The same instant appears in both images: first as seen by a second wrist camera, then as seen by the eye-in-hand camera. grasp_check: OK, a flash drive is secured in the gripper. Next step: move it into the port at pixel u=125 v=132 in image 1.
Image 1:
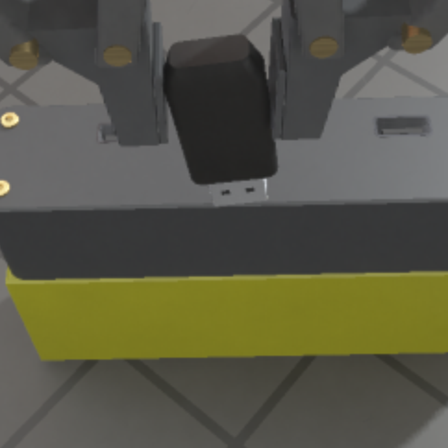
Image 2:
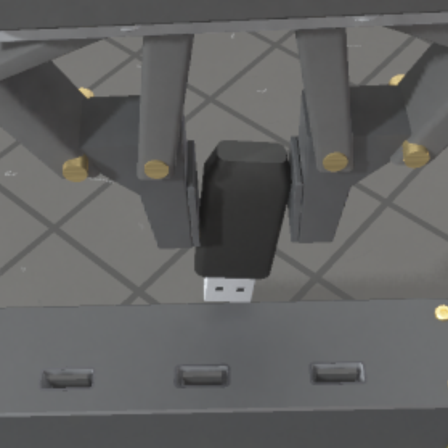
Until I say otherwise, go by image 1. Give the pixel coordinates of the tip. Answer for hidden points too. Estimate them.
[240, 195]

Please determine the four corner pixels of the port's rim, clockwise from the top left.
[99, 124], [151, 123], [151, 140], [98, 141]

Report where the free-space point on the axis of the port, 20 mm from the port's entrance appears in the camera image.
[116, 77]

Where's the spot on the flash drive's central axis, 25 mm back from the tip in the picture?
[226, 132]

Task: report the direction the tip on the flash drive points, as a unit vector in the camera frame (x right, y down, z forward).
[0.15, 0.50, 0.85]

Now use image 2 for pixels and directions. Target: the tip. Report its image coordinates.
[227, 295]

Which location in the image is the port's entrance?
[337, 373]

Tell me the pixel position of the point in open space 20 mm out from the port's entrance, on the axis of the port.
[346, 332]

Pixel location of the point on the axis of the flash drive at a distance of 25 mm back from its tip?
[238, 232]

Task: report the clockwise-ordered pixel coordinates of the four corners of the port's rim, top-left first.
[311, 364], [362, 363], [364, 381], [312, 382]

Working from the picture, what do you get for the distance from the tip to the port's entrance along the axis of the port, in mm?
3

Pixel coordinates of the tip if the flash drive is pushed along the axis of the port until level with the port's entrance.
[227, 302]

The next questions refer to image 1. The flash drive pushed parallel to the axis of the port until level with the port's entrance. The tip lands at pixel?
[239, 203]

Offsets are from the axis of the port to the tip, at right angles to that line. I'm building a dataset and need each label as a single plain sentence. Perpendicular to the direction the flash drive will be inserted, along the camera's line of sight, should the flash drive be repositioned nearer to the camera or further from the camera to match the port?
It should be repositioned further from the camera.

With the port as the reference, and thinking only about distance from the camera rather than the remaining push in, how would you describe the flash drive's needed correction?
Further from the camera

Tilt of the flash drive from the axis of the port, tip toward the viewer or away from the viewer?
away

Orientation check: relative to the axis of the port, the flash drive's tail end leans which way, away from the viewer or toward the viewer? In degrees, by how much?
2° toward

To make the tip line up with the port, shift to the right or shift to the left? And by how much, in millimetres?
25 mm left

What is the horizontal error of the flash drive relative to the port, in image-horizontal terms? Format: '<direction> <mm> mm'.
right 25 mm

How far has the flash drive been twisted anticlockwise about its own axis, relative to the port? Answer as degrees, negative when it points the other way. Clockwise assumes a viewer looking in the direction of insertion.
1

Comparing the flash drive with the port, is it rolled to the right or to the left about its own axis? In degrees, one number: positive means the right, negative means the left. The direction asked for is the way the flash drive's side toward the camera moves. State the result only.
1

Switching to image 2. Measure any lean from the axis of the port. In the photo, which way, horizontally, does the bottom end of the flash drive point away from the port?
Left

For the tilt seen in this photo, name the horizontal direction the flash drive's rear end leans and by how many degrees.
Right, 7°
